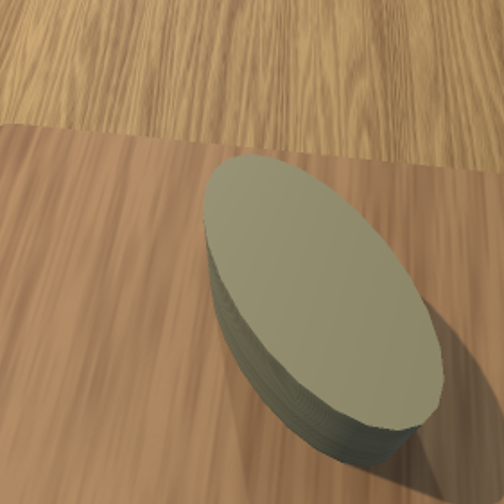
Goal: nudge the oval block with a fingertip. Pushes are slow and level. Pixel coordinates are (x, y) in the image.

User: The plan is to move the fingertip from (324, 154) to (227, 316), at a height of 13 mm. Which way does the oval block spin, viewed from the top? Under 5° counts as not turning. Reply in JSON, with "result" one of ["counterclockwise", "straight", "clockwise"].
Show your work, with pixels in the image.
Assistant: In the image, it goes mostly down.
The center of mass is at (308, 310). Projected to the push's height, it's at (305, 320).
The push's line passes left of the center of mass.
Pushing down, left of the center of mass, turns it counterclockwise.
Answer: {"result": "counterclockwise"}
